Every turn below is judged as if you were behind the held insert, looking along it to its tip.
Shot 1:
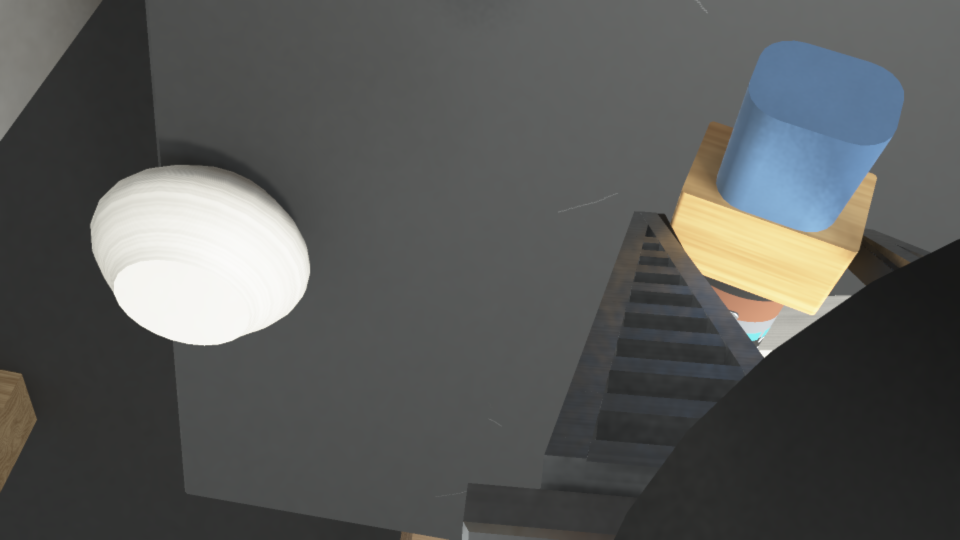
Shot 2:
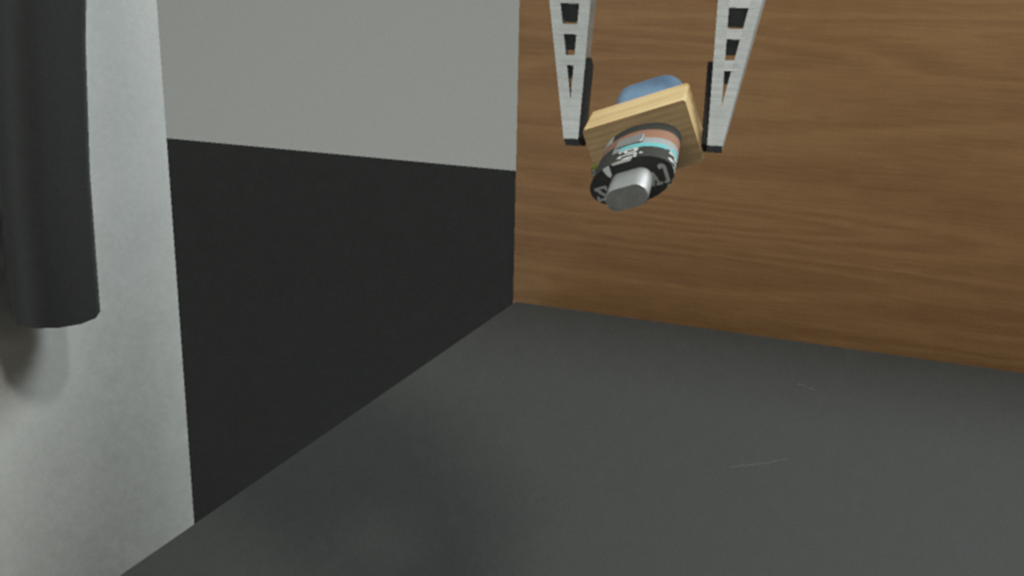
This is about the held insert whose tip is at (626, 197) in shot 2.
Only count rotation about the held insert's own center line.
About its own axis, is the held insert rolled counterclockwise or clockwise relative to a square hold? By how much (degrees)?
clockwise, 19.9 deg
